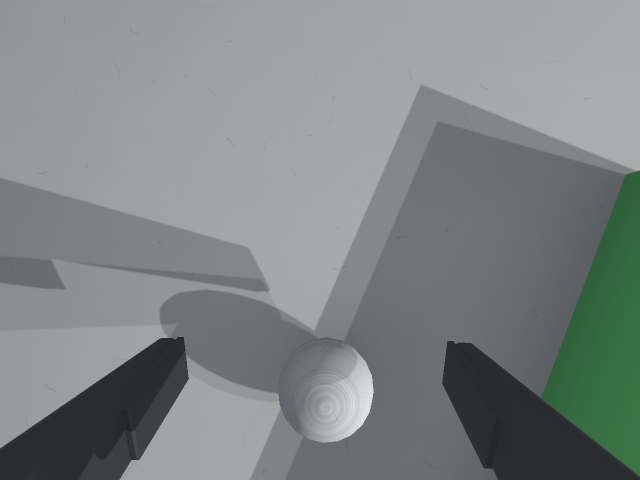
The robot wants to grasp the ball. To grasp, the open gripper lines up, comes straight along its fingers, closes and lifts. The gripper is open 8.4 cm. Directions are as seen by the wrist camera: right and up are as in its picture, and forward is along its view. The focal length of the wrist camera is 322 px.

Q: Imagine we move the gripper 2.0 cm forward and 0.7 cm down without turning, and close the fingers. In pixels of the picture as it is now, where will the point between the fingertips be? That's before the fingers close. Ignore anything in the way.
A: (315, 359)

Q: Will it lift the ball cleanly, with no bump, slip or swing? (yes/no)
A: yes

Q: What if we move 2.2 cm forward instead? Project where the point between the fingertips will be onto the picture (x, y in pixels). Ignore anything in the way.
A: (315, 339)
